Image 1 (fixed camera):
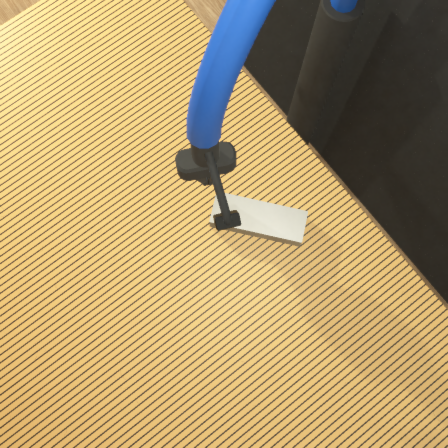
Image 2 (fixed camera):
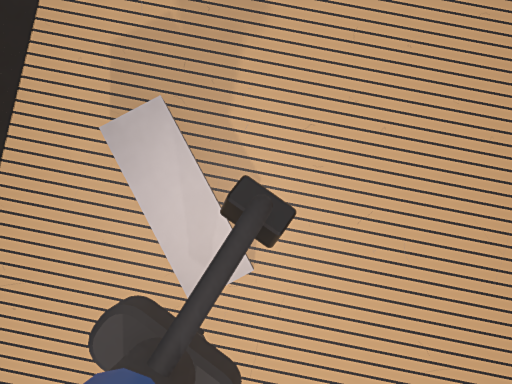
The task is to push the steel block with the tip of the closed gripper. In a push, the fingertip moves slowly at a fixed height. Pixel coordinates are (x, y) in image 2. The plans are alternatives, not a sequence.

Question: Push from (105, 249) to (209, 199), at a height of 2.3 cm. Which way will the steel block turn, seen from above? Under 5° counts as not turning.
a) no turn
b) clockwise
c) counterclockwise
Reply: c

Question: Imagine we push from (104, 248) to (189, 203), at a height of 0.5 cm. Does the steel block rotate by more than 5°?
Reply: Yes.

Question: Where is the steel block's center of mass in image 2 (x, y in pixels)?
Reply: (178, 199)

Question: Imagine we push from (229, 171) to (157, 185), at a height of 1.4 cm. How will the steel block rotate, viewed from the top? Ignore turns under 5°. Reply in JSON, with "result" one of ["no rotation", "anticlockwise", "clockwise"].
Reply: {"result": "anticlockwise"}

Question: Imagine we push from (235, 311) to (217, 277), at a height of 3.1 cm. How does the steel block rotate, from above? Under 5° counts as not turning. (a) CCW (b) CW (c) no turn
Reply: c

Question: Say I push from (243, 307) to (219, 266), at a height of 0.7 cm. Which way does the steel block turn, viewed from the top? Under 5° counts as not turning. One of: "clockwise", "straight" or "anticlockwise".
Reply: straight

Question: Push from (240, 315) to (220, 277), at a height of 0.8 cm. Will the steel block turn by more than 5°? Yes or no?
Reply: No

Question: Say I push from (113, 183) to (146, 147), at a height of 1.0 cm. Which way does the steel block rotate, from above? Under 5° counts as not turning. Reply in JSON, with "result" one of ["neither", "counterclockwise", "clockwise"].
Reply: {"result": "clockwise"}

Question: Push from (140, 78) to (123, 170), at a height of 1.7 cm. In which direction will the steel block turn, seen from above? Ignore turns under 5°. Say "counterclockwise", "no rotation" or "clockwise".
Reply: counterclockwise

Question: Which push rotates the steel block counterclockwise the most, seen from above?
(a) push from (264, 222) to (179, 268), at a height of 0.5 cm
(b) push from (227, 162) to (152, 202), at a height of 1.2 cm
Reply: (b)

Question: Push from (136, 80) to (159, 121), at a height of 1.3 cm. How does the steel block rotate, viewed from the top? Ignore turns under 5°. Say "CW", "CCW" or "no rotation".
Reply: no rotation
